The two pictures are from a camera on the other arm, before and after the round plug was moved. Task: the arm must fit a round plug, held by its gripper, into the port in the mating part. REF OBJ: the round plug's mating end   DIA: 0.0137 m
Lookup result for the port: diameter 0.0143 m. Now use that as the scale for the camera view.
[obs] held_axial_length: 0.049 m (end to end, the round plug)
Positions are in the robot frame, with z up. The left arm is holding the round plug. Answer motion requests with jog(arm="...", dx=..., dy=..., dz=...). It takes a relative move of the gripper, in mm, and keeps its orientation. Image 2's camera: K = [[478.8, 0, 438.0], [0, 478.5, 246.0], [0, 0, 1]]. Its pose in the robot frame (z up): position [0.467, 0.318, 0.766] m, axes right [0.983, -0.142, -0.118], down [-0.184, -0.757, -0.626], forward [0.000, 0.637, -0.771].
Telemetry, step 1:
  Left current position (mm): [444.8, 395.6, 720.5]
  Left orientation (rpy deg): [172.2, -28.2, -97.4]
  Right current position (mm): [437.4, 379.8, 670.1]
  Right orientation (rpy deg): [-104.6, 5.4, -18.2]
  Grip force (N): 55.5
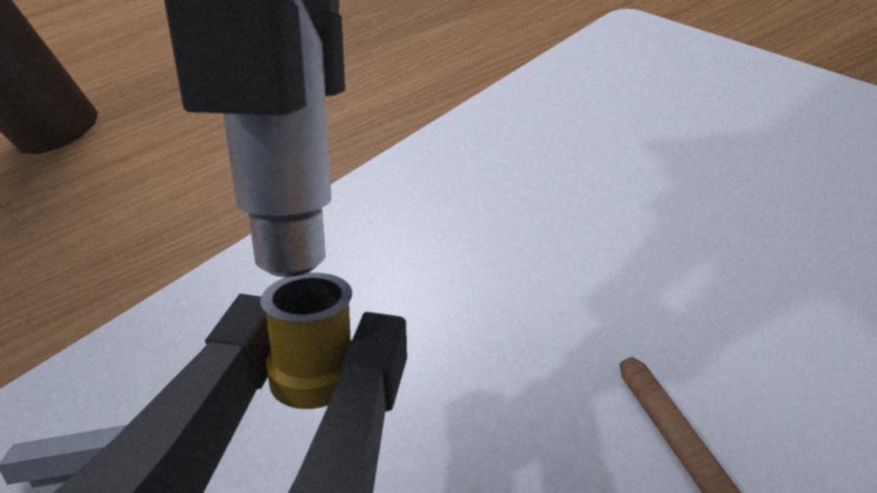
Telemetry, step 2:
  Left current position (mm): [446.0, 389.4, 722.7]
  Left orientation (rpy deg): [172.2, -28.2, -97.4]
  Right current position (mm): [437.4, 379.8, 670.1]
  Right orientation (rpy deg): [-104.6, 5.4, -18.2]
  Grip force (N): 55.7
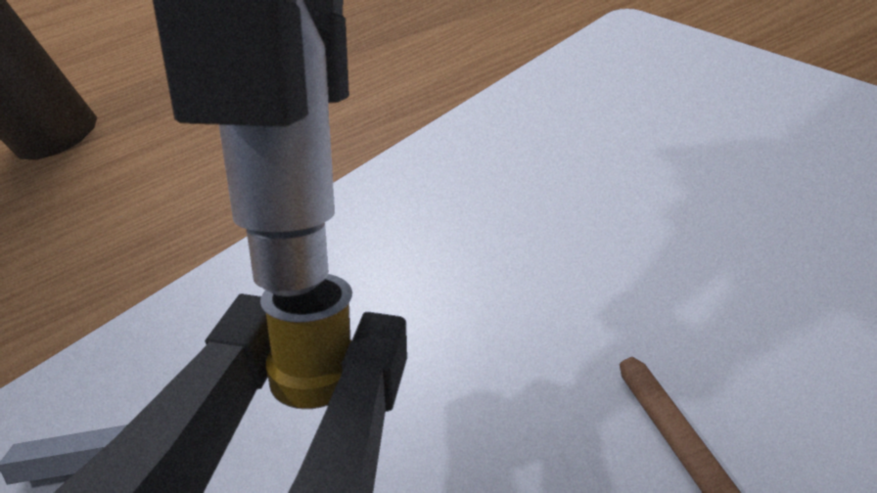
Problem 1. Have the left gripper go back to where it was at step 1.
jog(arm="left", dx=-1.2, dy=6.2, dz=-2.2)

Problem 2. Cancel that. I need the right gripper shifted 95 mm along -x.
jog(arm="right", dx=-95.0, dy=0.0, dz=0.0)
